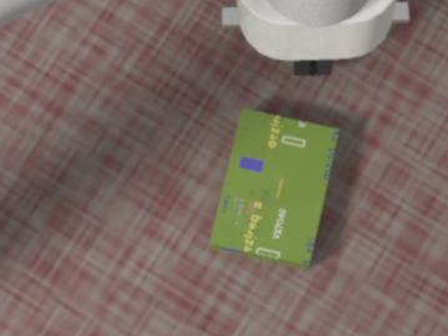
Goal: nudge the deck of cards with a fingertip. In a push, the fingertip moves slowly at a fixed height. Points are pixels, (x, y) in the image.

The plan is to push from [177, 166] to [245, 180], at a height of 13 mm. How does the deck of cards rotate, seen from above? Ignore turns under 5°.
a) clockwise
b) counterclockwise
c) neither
c
